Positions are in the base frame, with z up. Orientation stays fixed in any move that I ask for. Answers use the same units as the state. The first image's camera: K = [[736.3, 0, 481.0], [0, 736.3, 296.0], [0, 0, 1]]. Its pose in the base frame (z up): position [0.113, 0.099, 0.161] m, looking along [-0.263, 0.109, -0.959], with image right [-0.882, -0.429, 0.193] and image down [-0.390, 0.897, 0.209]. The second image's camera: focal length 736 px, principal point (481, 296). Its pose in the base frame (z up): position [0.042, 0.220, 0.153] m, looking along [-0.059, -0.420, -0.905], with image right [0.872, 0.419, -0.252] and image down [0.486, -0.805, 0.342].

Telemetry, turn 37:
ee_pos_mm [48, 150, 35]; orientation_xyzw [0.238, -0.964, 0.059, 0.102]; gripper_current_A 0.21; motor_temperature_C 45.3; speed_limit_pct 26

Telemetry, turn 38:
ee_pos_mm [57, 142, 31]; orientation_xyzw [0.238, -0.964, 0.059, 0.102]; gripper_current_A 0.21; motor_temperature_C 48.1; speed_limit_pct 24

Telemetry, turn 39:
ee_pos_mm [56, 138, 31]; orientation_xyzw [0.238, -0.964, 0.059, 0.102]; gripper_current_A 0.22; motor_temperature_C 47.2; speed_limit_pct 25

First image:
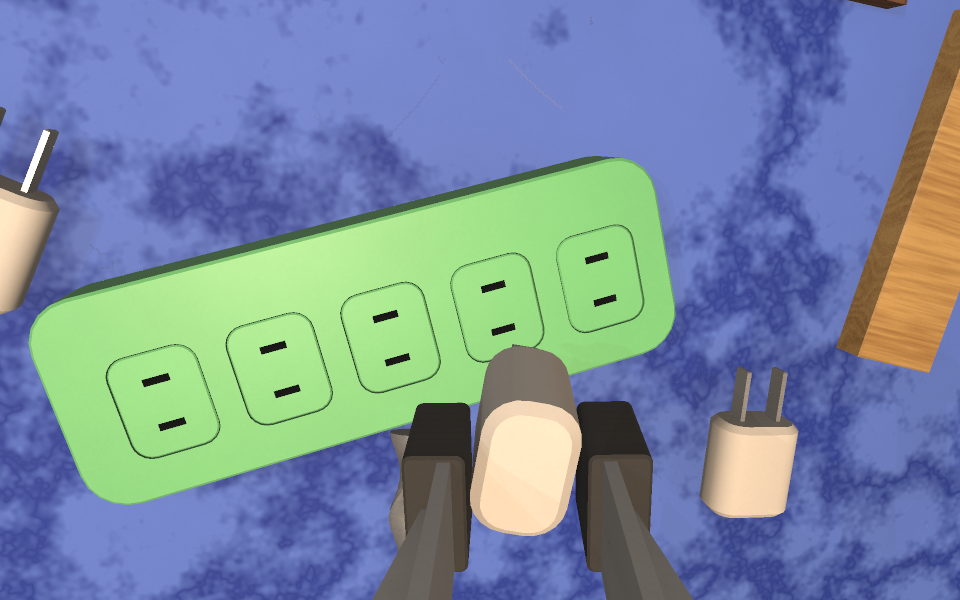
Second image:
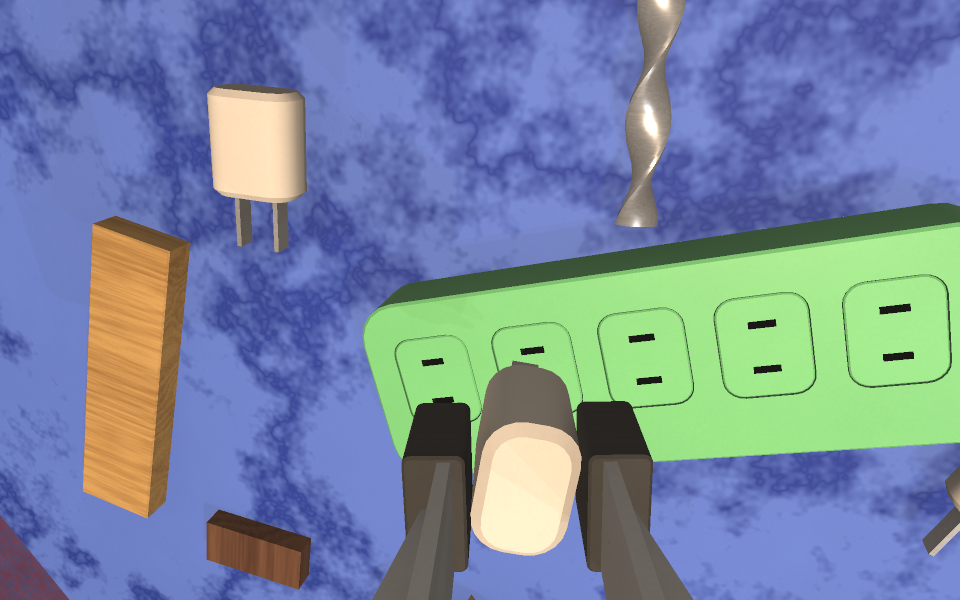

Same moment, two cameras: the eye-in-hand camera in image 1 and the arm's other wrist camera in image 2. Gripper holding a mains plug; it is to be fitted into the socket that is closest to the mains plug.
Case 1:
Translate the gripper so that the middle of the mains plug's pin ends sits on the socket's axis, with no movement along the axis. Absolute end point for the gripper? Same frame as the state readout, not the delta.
[59, 129, 31]
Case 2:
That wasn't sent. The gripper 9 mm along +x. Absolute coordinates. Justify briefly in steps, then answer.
Now at [56, 138, 31]
Move by [9, 0, 0]
x: 56 + 9 = 65
y: 138 + 0 = 138
z: 31 + 0 = 31
Final answer: [65, 138, 31]
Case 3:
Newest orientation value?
[0.238, -0.964, 0.059, 0.102]
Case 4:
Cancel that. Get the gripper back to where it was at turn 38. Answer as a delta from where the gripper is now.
[1, 4, 0]
